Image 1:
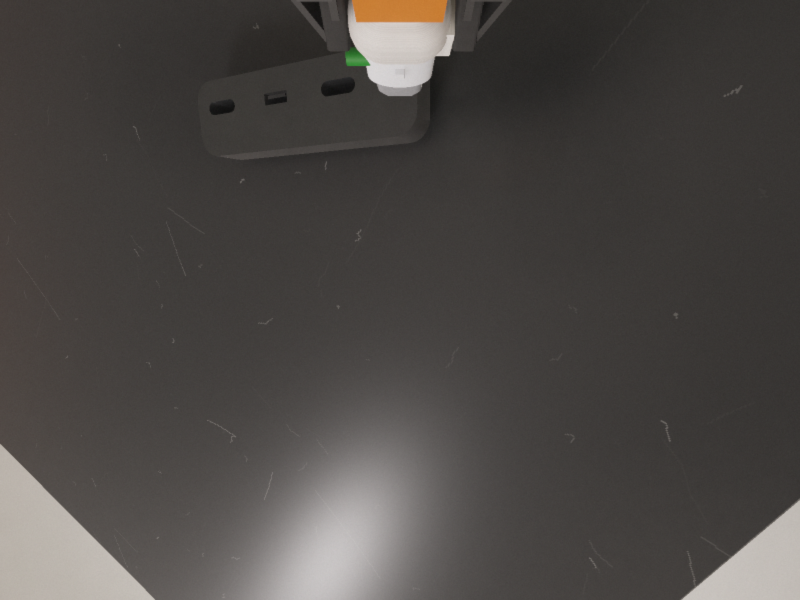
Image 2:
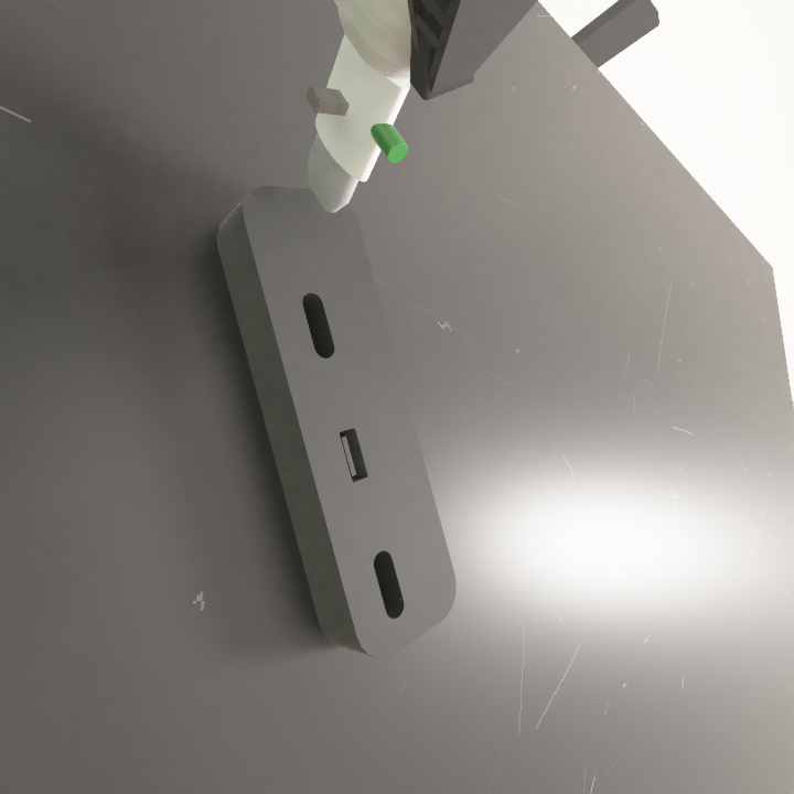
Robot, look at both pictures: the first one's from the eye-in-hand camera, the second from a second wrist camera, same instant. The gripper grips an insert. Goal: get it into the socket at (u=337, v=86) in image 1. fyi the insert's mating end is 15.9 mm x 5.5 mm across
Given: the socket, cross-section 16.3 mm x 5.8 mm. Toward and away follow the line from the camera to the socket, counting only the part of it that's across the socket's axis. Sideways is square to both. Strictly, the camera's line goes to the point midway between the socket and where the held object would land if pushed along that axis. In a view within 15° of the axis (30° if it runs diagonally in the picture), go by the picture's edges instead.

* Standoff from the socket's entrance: 6.0 mm
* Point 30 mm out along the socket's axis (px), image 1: (290, 60)
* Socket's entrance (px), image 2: (318, 325)
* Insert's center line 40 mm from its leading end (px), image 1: (399, 27)
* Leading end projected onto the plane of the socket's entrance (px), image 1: (405, 94)
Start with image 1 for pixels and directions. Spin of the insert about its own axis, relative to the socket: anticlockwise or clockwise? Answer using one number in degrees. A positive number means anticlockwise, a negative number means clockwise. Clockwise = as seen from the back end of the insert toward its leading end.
0
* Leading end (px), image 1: (399, 90)
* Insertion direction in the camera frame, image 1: [0.39, -0.21, 0.90]
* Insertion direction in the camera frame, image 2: [-0.64, 0.18, 0.75]
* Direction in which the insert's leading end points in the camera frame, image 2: [-0.42, 0.52, 0.74]
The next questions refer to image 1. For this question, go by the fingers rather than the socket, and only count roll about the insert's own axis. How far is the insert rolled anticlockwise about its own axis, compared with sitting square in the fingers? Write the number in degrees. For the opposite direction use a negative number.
0
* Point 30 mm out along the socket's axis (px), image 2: (398, 283)
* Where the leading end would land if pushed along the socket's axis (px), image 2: (309, 206)
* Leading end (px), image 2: (322, 195)
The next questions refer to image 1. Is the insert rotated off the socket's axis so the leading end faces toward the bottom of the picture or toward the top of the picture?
Down
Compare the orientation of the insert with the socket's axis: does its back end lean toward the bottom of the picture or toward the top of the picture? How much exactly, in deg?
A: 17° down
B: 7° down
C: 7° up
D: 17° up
D
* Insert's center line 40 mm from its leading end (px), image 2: (391, 21)
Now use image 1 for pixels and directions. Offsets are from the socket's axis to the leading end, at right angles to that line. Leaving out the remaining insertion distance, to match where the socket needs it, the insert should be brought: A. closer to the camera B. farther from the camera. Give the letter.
B
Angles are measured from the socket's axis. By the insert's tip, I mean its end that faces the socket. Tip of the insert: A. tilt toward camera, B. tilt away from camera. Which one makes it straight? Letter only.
A
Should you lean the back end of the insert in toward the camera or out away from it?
away
